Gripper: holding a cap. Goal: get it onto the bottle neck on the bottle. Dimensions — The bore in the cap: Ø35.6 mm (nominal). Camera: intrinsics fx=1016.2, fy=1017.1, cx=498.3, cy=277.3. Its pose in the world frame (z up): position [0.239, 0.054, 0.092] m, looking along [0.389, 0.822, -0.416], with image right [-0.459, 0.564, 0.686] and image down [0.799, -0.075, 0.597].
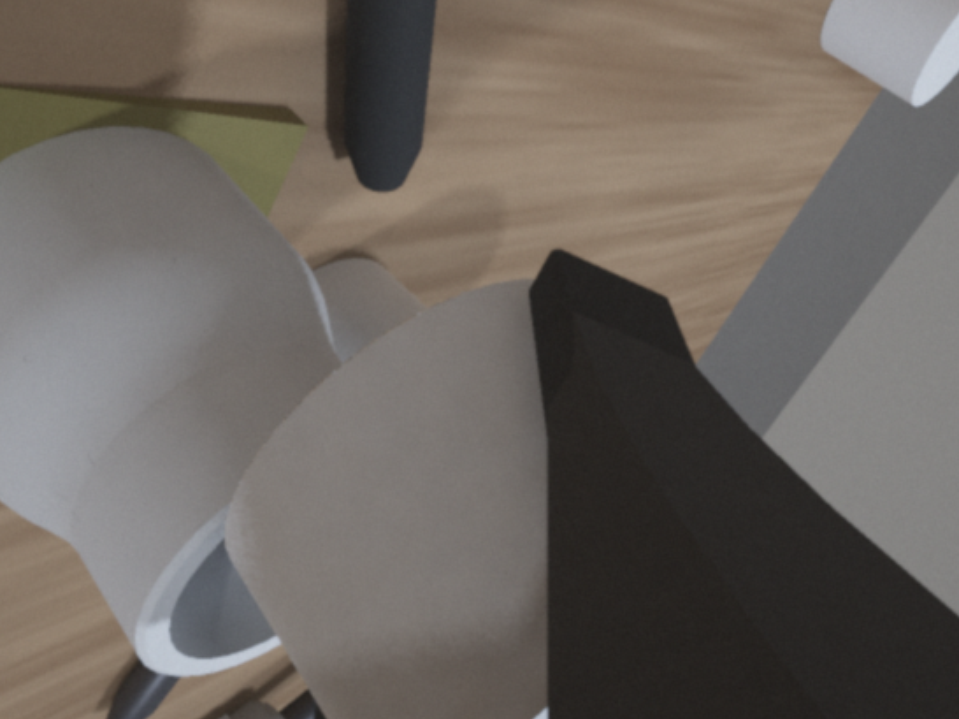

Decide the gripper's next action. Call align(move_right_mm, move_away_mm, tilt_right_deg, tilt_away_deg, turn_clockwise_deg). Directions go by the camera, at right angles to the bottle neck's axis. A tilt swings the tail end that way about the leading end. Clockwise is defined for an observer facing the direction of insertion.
align(-16.6, 13.5, 3, -3, 0)

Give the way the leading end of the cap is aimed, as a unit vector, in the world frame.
[-0.07, 0.09, -0.99]

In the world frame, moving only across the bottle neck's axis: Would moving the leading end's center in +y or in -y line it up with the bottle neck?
-y

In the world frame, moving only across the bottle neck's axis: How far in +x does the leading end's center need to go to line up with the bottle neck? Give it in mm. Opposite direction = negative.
21

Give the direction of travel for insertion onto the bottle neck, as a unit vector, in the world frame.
[0.00, 0.09, -1.00]

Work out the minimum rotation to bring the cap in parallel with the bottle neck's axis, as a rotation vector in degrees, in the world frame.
[0, -4, 0]
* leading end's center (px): (415, 433)
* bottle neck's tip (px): (294, 562)
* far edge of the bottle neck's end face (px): (338, 602)
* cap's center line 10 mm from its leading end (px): (478, 515)
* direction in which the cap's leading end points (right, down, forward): [-0.60, -0.66, 0.46]
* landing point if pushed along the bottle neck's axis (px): (390, 404)
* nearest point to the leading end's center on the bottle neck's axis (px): (316, 592)
